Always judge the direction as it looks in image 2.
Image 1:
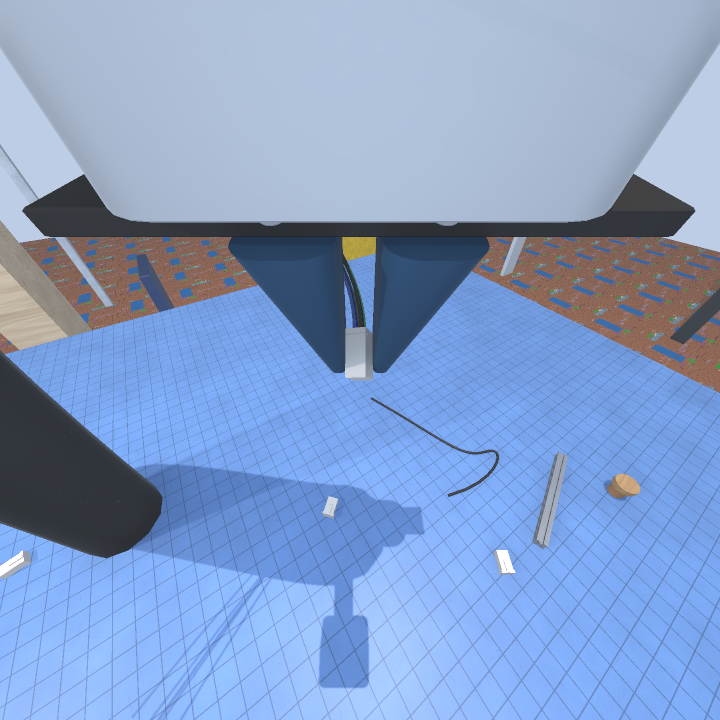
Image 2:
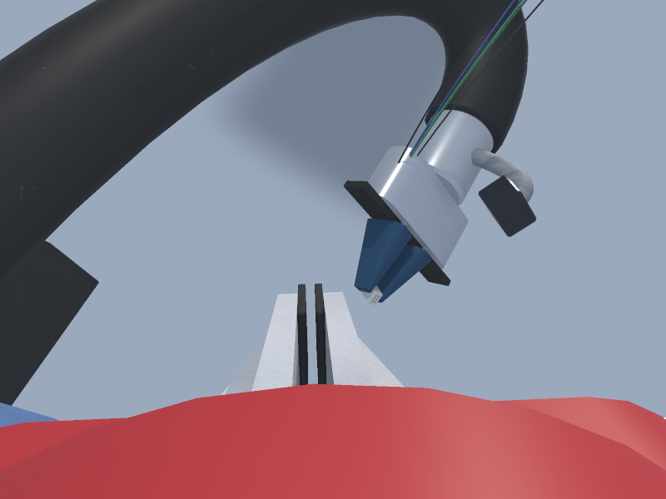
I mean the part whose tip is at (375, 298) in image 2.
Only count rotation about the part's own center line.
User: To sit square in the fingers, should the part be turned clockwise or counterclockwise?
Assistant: Clockwise
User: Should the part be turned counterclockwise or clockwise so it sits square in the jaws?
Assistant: Clockwise
